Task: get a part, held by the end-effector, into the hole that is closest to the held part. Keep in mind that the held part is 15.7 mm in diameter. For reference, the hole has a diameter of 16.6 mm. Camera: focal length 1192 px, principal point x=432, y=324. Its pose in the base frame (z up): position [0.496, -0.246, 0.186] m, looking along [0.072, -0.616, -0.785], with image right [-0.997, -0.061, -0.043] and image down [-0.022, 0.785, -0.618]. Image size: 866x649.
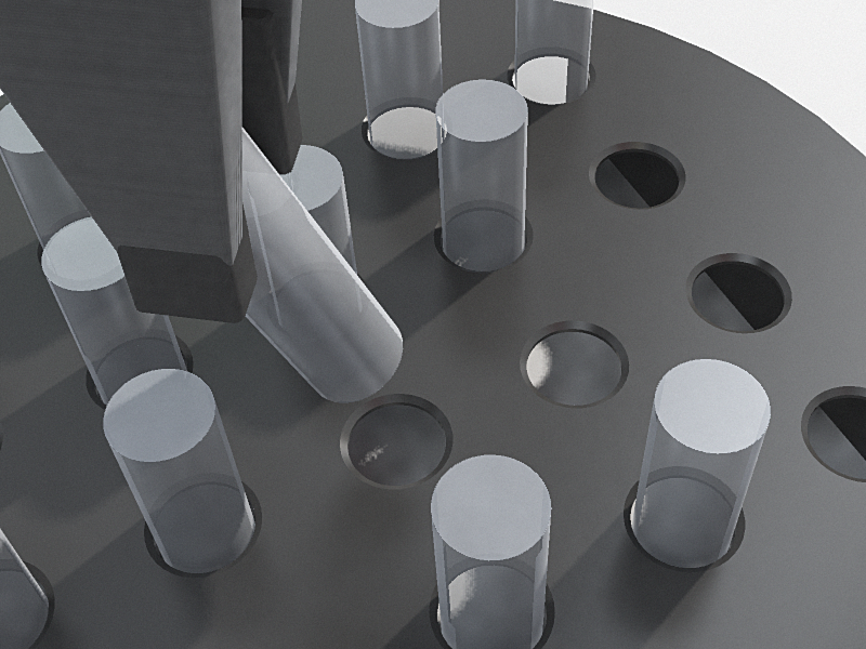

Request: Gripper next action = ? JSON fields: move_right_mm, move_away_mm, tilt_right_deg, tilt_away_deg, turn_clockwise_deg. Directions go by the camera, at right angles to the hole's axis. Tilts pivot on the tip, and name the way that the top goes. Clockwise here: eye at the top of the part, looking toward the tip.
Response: {"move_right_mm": 4.2, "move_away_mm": -0.7, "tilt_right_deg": 20, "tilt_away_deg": 1, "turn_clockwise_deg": 0}
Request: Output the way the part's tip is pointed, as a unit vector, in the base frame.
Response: [-0.34, -0.08, -0.94]
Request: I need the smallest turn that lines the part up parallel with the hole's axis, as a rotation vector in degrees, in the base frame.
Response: [5, -20, 0]
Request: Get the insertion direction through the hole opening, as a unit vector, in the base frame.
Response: [0.00, 0.00, -1.00]
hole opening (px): x=396, y=440
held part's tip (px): x=358, y=360
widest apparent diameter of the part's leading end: 92 px
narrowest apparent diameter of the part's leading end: 69 px
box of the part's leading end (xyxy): [317, 321, 400, 401]
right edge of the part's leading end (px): x=400, y=345
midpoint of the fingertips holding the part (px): x=224, y=218
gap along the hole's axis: 23 mm
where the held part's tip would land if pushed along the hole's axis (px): x=370, y=440
